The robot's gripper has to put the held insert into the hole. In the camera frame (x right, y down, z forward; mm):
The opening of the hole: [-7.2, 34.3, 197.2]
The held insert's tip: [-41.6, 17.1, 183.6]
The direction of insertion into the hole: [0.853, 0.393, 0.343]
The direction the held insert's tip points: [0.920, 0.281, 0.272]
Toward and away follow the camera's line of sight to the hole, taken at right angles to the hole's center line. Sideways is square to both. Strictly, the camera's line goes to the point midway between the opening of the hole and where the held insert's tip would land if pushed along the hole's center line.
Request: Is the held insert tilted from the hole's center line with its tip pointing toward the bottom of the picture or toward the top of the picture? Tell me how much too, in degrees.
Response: 7° up

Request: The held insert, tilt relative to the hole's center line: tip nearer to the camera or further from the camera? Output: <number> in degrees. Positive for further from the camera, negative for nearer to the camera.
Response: -5

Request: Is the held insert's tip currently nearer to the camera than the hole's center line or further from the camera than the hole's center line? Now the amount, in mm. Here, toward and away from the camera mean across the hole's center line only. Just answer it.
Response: 0.2 mm further

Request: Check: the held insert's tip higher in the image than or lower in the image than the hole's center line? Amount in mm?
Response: 1.2 mm higher
